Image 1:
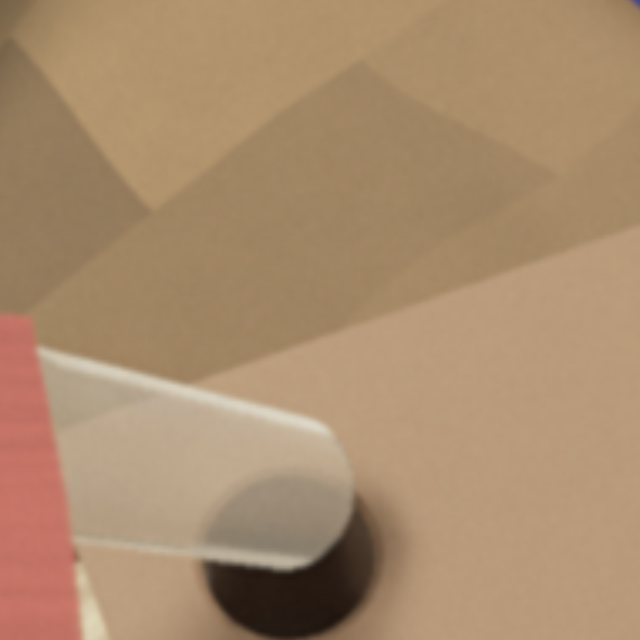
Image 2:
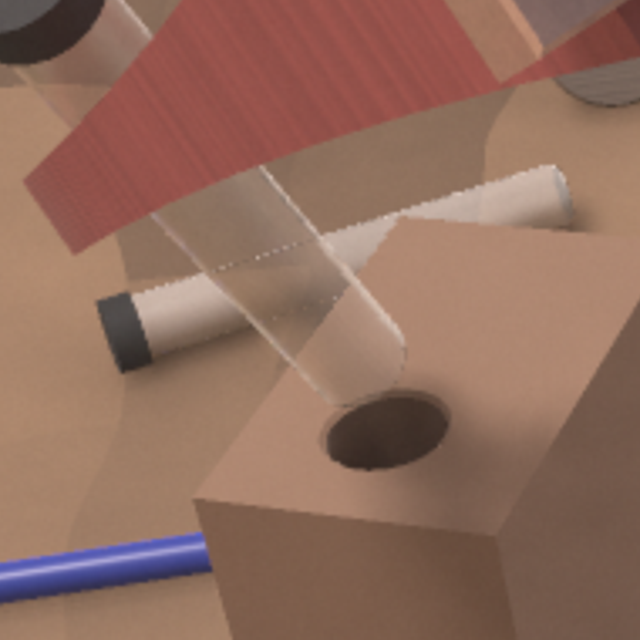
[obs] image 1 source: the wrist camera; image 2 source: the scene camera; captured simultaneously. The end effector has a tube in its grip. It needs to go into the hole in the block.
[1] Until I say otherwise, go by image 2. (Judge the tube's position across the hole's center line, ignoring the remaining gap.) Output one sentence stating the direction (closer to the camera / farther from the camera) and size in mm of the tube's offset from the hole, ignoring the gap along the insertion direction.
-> The tube is 2.4 mm farther from the camera.

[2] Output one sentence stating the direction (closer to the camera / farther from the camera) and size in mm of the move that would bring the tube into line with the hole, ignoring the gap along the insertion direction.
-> Move it 2.4 mm closer to the camera.

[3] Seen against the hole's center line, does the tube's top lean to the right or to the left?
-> left

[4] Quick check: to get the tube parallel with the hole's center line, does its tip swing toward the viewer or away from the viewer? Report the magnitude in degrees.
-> toward, 27°

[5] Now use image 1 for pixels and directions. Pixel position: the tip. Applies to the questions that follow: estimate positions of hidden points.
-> (292,492)

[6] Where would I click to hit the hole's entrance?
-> (288,555)

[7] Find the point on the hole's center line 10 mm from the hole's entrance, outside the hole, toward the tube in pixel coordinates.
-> (285,517)

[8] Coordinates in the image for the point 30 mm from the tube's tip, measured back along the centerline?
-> (76,451)

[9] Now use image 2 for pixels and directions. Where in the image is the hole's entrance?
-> (385,429)

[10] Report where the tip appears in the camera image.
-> (360,362)

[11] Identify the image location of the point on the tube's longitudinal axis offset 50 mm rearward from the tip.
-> (190,171)

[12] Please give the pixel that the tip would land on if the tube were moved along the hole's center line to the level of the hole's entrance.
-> (373,420)

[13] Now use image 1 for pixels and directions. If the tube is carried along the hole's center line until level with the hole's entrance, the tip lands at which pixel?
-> (295,525)
